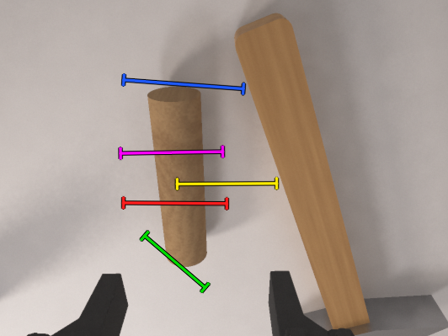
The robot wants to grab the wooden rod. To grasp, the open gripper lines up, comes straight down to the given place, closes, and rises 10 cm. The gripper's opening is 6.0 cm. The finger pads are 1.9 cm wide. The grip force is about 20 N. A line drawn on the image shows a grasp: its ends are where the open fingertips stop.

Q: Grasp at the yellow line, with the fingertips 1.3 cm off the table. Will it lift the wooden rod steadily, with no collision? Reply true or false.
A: false
